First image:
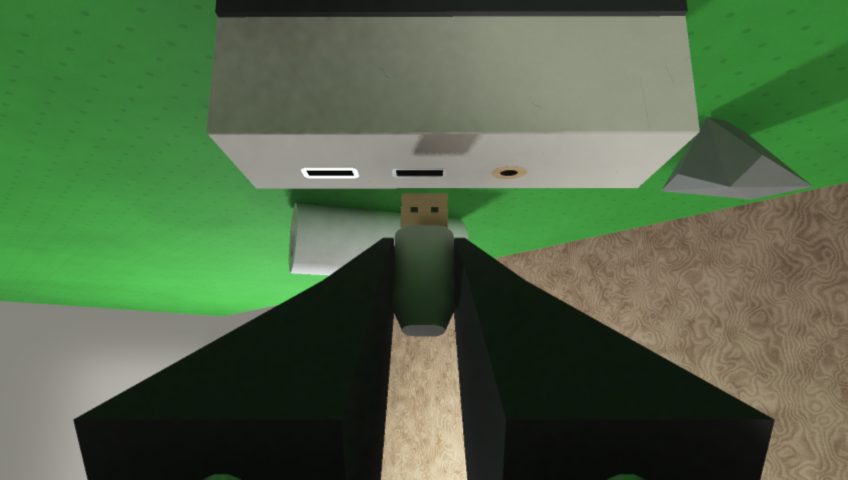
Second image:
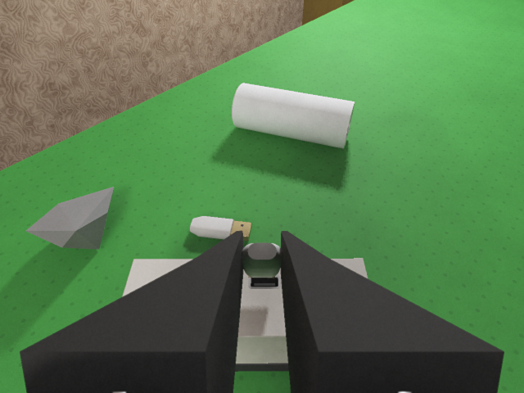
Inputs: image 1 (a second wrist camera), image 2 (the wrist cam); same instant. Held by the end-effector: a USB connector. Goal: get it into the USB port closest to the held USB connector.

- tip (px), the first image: (424, 198)
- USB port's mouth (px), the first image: (419, 173)
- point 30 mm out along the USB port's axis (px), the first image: (419, 284)
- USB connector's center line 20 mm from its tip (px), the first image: (424, 261)
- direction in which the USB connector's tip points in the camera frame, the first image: [0.01, -0.82, 0.58]
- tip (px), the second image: (261, 272)
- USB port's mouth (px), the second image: (264, 281)
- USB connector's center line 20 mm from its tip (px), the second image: (261, 262)
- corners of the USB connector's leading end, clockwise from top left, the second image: (248, 267), (275, 267), (275, 277), (248, 277)
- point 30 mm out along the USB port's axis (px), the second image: (264, 241)
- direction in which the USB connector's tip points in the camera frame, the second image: [-0.01, 0.39, 0.92]
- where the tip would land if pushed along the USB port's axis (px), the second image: (261, 280)
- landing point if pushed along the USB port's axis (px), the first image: (424, 173)

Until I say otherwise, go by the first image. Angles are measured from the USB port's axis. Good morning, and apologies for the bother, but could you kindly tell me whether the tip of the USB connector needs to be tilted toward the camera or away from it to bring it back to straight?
Toward

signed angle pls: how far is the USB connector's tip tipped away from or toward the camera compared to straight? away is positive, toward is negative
+22°

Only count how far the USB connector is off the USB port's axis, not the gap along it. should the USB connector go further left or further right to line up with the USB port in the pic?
further left

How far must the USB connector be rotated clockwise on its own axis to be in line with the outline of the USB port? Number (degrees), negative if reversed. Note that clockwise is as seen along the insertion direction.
0

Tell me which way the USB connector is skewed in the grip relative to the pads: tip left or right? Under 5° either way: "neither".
neither

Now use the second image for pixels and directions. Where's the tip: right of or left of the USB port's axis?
left

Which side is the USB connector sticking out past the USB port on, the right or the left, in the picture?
left

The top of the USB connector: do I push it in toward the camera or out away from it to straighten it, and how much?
Out away from the camera, 22 degrees

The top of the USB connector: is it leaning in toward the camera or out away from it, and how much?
In toward the camera, 22 degrees
